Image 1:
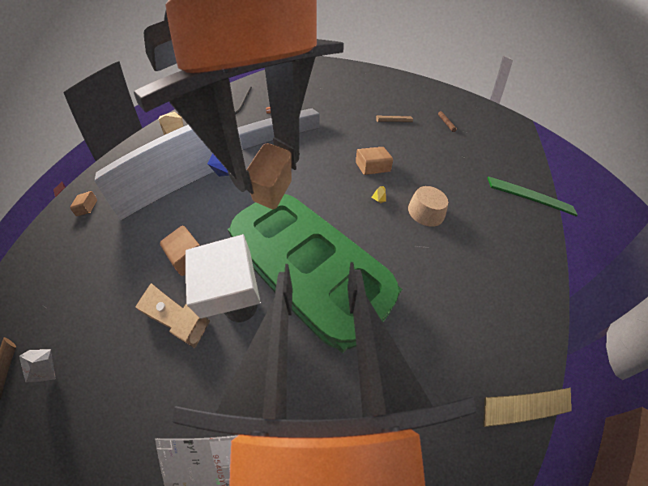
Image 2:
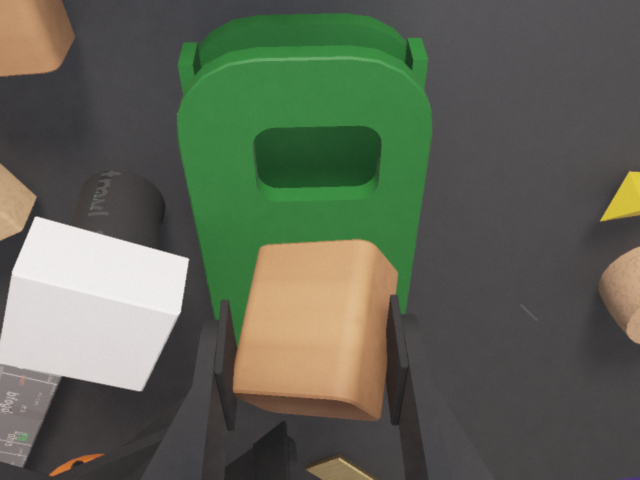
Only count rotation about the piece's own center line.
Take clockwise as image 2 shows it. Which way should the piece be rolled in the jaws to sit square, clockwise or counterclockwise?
clockwise
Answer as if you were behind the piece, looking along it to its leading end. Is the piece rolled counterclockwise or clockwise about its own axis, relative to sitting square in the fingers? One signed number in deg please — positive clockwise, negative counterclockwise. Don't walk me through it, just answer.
-26
